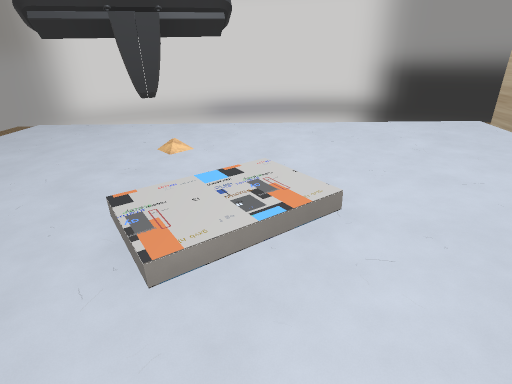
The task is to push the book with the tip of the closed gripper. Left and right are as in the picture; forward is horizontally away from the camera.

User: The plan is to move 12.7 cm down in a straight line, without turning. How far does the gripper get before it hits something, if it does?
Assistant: About 9.9 cm
